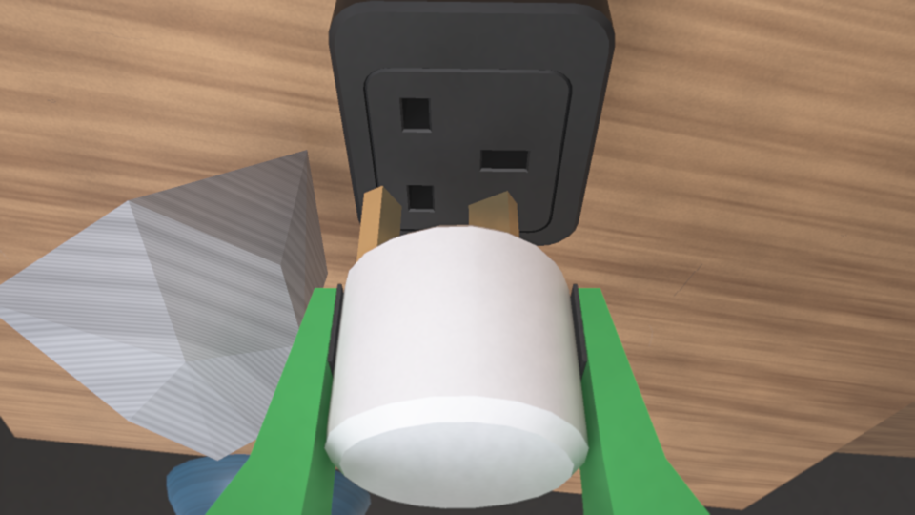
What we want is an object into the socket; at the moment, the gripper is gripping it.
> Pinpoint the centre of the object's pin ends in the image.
(457, 215)
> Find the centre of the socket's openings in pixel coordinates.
(466, 160)
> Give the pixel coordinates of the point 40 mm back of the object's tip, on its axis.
(457, 411)
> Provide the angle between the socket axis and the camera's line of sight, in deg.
42.6 degrees
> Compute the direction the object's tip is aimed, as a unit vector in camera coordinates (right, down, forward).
[0.00, -0.79, 0.61]
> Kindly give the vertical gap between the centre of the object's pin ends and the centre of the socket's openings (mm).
11.7 mm
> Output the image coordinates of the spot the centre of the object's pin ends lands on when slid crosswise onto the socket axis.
(465, 203)
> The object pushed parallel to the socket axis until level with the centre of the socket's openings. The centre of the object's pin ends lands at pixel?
(458, 172)
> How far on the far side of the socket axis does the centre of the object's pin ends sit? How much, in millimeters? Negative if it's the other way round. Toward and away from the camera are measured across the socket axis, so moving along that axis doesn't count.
3.4
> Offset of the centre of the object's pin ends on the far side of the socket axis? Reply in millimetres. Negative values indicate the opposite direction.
3.4
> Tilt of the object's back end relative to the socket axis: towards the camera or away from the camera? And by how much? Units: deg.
Away, 1.5 degrees
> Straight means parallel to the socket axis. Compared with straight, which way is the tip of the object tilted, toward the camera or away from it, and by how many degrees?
Toward the camera, 1.5°
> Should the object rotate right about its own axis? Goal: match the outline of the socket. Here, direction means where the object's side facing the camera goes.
Yes
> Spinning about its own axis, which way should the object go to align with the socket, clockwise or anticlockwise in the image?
It should go clockwise.
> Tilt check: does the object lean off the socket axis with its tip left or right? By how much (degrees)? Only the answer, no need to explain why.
Left, 1.2 degrees
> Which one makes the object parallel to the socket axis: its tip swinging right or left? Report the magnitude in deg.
Right, 1.2 degrees
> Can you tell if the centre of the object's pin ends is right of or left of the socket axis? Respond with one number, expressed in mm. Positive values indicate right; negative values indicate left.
-1.5
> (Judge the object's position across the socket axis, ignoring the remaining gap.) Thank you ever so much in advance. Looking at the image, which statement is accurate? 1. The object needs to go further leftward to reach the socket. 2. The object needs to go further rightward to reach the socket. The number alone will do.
2
